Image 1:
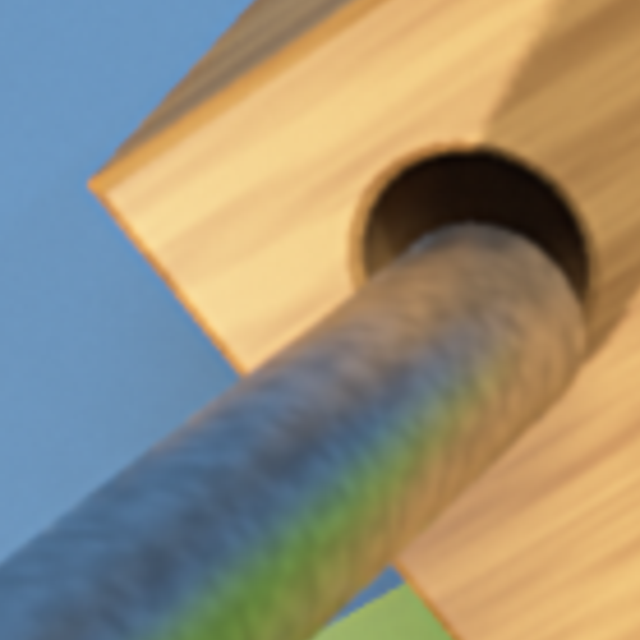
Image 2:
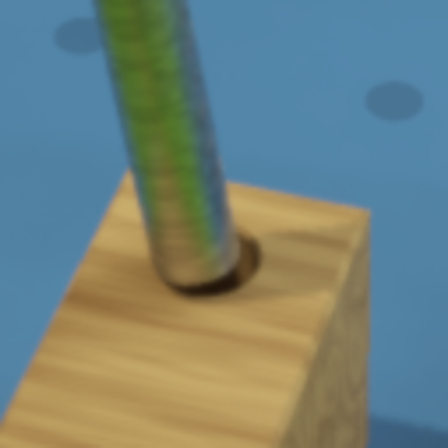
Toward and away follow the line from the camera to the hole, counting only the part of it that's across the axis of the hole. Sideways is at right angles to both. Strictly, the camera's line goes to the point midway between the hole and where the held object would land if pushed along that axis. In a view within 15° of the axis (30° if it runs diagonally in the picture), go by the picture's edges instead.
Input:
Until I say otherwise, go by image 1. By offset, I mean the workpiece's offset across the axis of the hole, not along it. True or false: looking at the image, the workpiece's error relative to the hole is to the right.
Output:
True
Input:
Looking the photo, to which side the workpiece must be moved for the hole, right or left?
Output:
Left
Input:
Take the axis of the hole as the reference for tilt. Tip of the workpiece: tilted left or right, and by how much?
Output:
Right by 11°
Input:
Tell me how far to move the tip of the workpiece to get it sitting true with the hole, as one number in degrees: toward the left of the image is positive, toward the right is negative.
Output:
11°
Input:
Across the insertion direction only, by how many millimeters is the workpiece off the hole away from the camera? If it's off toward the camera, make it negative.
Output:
+1.6 mm
